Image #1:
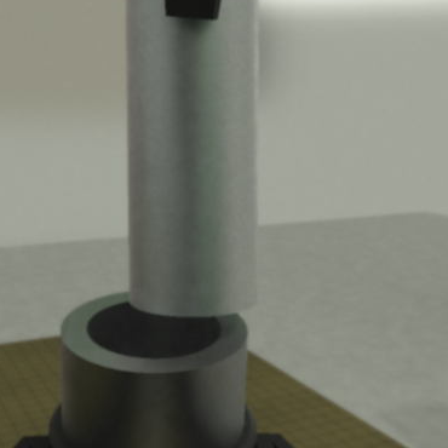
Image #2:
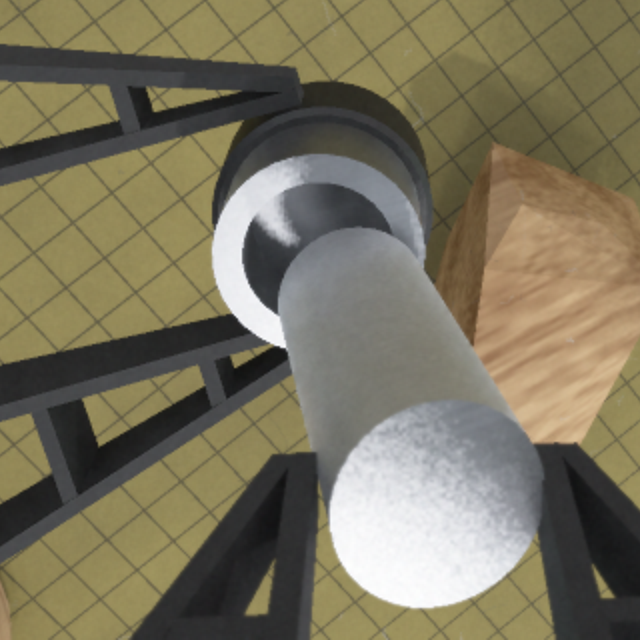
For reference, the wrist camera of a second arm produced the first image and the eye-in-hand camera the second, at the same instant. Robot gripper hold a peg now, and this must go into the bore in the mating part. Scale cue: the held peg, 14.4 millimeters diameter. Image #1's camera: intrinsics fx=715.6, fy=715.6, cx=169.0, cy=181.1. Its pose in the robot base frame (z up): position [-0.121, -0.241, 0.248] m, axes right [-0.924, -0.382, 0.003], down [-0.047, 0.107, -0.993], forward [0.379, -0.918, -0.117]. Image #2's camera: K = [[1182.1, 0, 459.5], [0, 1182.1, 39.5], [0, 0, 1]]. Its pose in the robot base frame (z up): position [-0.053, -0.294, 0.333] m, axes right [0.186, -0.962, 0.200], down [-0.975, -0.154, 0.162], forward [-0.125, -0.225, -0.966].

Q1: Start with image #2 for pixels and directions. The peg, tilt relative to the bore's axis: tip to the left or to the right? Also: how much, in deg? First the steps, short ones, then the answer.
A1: Tip at [353, 299]
30 mm back along its center line: [416, 448]
If it were straight, that would be at [350, 475]
The difference has a component of 64.6 px to the right
At about 14.04 px/mm, that's 64.6 / 14.04 = 4.6 mm
Its back end leans asin(4.6 / 30) = 9° that way, so its tip points to the left
Answer: 9° left
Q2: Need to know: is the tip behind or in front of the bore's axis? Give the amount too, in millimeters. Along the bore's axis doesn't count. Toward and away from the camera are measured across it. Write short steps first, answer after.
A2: Image #2: tip at [353, 299], bore at [319, 255]
Image #1: tip at [193, 299], bore at [154, 326]
Let g be the gap along the axis, d the offset away from image #2's camera, and s the offset to the right in image #2
s ≈ 3.5 mm
In image #2 it looks 3.9 mm out along the axis: 0.38 g + 0.93 d - 0.04 s = 3.9
In image #1 it looks 2.9 mm out along the axis: 0.9 g - 0.12 d + 0.41 s = 2.9
Solving: g = 2.1 mm, d = 3.5 mm
Answer: 3.5 mm behind
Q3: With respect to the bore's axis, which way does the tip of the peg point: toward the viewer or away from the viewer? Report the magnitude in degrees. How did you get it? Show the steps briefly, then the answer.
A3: Tip at [353, 299]
30 mm back along its center line: [416, 448]
If it were straight, that would be at [350, 475]
The difference has a component of 26.0 px toward the viewer
At about 12.76 px/mm, that's 26.0 / 12.76 = 2.0 mm
Its back end leans asin(2.0 / 30) = 4° that way, so its tip points away from the viewer
Answer: 4° away
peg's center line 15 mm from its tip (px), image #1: [192, 166]
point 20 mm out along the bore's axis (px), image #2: [310, 350]
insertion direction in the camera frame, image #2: [-0.08, -0.20, 0.98]
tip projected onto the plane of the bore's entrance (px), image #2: [353, 290]
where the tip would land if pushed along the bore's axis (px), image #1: [192, 317]
